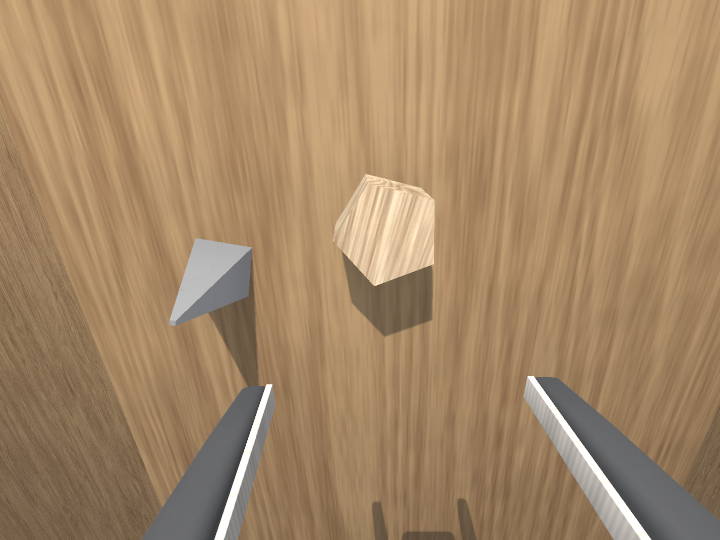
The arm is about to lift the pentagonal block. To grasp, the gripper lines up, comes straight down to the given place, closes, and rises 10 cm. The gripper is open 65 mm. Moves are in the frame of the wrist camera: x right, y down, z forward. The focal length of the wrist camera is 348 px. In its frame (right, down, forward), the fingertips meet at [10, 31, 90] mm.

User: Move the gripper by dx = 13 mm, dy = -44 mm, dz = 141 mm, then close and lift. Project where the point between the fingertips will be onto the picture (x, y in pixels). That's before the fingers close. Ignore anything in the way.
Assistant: [395, 250]

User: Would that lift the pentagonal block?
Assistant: Yes

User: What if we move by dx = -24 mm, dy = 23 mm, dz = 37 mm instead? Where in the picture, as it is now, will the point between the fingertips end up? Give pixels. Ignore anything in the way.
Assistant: [323, 419]

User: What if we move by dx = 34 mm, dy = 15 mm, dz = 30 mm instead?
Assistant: [489, 404]

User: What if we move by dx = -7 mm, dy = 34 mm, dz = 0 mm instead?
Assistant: [371, 520]

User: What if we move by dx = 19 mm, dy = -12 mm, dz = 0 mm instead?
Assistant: [474, 341]
